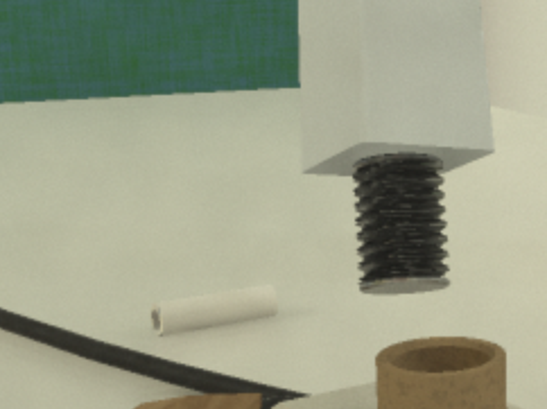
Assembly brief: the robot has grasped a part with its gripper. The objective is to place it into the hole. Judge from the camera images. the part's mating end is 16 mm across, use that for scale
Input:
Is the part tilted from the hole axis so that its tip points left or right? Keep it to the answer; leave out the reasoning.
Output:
Right

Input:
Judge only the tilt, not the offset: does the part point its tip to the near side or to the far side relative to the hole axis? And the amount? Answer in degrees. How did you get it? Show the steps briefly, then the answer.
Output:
If it were straight, the part would be seen about 75° from end-on
It's seen about 97° from end-on
Its tail end leans 97 - 75 = 22° to the far side, so its tip points to the near side
Final answer: 22° to the near side

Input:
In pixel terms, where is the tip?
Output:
[405, 289]

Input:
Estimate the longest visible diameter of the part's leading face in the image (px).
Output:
86

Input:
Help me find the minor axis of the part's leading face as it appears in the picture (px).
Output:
10

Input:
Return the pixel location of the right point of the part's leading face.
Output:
[448, 286]

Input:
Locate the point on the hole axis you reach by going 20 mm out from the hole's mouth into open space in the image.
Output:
[438, 242]

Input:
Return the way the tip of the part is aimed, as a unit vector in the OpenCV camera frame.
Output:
[0.08, 0.98, -0.15]

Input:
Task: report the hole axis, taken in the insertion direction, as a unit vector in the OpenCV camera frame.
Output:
[0.00, 0.98, 0.21]

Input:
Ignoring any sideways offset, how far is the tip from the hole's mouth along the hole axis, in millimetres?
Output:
12.3 mm

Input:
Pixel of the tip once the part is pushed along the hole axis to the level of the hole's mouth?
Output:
[407, 358]

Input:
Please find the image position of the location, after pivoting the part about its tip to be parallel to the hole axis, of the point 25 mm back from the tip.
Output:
[400, 142]

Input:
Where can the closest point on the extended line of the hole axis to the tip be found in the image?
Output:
[439, 286]

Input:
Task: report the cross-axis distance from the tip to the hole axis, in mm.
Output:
5.9
